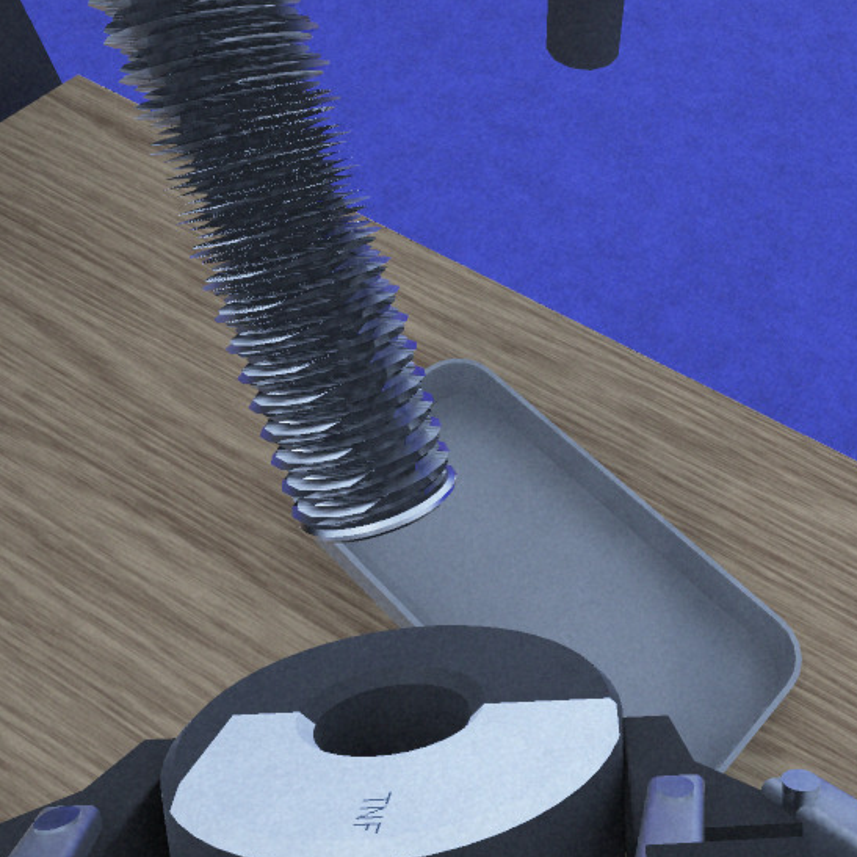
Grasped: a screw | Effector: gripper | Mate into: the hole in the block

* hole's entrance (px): (392, 706)
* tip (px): (380, 504)
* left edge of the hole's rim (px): (311, 718)
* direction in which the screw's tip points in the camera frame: [0.20, 0.90, 0.39]
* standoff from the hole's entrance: 31 mm
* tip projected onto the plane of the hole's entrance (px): (398, 735)
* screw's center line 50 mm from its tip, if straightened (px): (347, 70)
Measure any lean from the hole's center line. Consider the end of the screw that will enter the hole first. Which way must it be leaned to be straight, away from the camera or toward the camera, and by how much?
Toward the camera, 8°
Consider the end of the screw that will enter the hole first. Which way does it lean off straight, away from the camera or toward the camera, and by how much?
Away from the camera, 8°
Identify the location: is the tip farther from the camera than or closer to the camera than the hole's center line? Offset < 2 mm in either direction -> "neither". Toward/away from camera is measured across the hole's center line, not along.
closer
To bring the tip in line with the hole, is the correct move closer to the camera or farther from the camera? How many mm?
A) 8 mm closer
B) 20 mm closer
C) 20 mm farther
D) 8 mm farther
D
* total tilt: 16°
